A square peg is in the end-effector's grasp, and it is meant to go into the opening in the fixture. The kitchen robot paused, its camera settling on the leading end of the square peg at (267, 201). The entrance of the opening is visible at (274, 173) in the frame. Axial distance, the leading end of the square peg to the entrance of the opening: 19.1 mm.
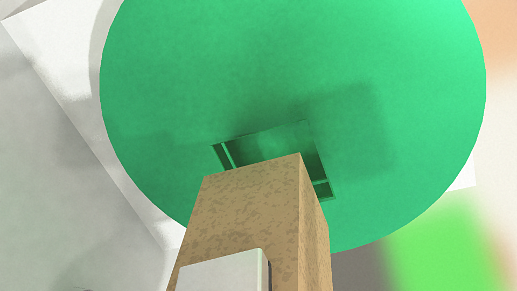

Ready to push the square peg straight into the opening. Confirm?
No. Move the square peg 1.5 mm right. Then push it straight in.
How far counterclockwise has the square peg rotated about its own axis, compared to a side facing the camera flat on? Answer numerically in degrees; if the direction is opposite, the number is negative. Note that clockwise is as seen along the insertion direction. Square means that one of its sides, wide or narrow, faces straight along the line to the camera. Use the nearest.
24.8
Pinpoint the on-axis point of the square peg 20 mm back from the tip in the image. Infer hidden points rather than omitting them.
(263, 238)
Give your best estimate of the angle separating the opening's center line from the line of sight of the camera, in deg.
37.5 deg
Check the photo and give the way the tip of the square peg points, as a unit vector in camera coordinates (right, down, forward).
[0.09, -0.56, 0.82]
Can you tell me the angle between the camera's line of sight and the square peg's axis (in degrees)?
42.4 deg
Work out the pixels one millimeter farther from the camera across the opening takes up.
1.8
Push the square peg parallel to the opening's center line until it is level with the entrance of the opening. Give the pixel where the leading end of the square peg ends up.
(270, 173)
